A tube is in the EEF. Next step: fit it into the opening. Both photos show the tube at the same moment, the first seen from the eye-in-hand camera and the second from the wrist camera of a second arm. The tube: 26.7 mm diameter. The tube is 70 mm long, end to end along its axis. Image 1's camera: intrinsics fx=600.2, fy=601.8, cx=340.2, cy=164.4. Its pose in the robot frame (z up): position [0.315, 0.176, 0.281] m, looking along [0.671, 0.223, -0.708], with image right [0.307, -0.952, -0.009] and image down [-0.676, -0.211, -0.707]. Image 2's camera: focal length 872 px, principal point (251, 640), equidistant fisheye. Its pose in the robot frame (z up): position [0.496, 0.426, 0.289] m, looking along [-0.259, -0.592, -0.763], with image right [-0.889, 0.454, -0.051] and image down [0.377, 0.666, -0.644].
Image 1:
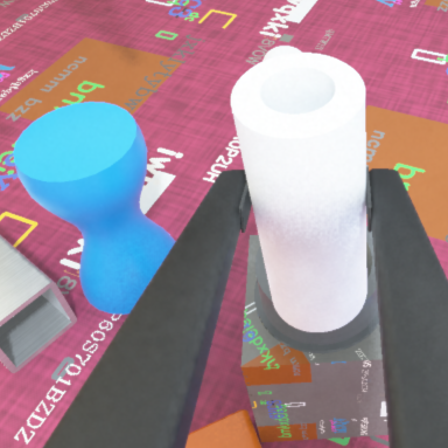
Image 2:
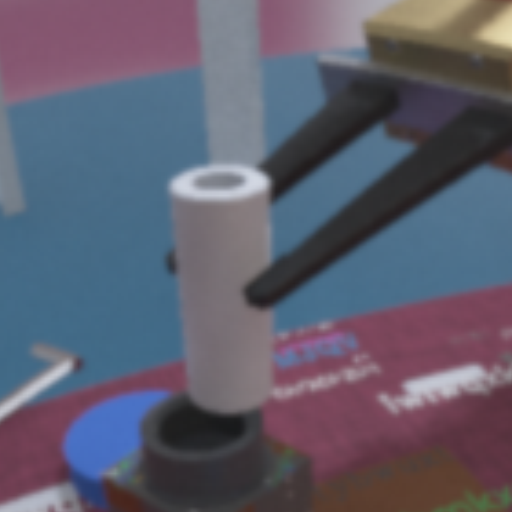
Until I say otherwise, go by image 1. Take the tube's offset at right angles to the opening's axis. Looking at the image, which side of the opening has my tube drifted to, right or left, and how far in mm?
Left, 0.7 mm
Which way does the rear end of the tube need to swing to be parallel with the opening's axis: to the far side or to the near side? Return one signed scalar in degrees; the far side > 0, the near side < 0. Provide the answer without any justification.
0
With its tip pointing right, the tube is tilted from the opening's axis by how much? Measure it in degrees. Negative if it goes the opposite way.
1
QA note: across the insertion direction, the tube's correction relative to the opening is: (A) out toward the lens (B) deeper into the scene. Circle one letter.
B
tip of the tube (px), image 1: (319, 289)
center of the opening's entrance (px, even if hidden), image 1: (319, 259)
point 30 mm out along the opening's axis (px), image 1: (316, 193)
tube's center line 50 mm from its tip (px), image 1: (305, 162)
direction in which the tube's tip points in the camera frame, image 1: [0.04, 0.71, 0.71]
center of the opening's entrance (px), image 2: (200, 421)
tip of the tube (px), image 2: (231, 388)
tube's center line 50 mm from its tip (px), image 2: (222, 245)
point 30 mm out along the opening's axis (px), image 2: (191, 339)
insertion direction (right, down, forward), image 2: [0.05, 0.64, 0.76]
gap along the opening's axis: 5.4 mm
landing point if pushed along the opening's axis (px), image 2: (232, 402)
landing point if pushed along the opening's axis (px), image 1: (319, 299)
